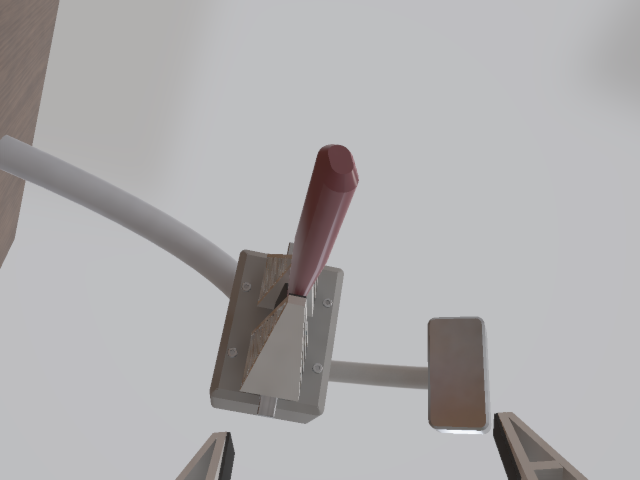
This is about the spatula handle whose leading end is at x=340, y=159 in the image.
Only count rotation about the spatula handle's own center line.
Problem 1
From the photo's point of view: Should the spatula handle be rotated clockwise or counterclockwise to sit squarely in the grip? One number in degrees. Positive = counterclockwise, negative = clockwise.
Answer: -19.4
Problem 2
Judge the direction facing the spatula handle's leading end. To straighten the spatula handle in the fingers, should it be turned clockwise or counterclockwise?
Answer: clockwise
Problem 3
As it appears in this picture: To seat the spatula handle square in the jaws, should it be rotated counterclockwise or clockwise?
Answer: clockwise
